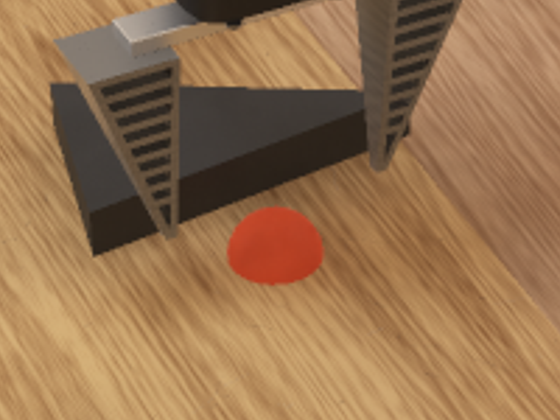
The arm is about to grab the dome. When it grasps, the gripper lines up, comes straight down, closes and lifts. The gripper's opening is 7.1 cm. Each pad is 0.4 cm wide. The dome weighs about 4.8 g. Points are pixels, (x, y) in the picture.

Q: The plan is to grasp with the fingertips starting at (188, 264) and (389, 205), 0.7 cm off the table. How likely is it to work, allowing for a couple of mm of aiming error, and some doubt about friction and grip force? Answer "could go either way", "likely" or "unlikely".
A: could go either way
